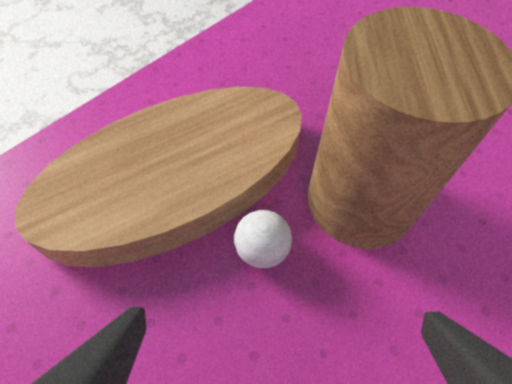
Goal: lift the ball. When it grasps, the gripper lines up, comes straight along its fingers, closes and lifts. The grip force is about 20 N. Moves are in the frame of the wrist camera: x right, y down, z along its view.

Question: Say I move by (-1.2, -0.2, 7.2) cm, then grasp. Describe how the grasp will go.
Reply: A finger catches its edge, and pushes it aside.
